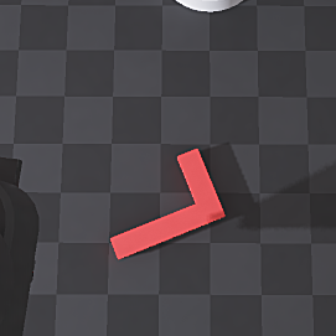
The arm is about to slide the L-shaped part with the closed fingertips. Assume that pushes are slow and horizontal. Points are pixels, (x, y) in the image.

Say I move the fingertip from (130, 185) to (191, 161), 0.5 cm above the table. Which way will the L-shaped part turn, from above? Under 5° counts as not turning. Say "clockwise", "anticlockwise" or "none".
clockwise
